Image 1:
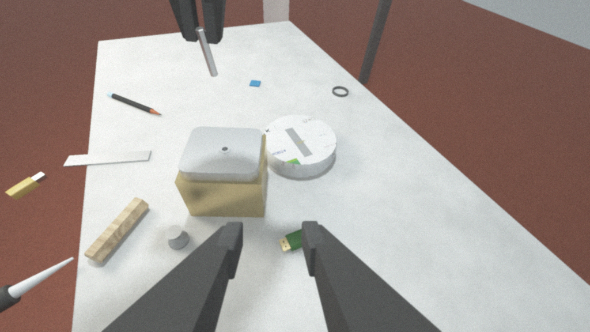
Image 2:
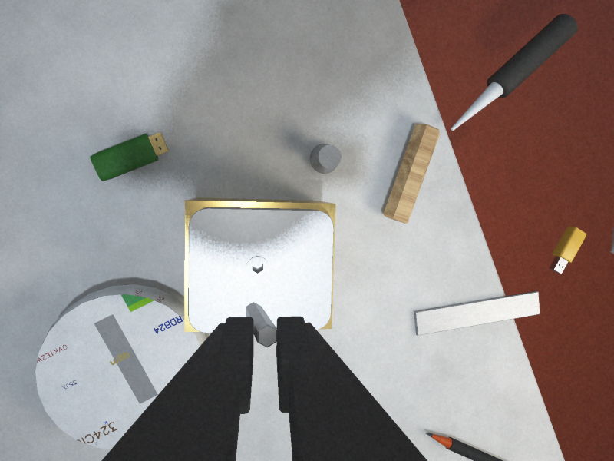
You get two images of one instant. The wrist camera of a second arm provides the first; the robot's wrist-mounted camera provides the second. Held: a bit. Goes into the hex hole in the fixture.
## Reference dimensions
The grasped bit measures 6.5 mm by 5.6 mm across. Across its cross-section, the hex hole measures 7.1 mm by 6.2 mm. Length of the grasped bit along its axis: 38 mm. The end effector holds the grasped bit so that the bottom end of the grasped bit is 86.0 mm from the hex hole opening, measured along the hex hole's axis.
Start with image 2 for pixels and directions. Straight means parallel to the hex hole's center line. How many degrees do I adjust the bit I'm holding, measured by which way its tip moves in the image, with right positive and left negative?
5°
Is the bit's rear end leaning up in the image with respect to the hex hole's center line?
yes
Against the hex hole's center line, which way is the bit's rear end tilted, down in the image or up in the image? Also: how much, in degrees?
up, 5°
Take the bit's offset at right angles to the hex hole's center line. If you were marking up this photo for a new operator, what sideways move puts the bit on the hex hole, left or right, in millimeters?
Right, 4.6 mm
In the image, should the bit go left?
No
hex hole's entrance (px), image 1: (224, 148)
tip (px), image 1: (214, 75)
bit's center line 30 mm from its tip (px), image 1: (202, 39)
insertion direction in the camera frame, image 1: [-0.06, 0.66, 0.75]
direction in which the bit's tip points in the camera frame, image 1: [0.02, 0.58, 0.81]
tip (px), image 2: (253, 310)
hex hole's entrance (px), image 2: (257, 267)
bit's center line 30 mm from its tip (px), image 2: (264, 329)
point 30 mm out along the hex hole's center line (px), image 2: (259, 278)
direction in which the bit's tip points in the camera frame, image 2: [-0.22, 0.02, 0.98]
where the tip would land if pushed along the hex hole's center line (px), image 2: (249, 266)
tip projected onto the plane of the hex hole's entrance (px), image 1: (229, 149)
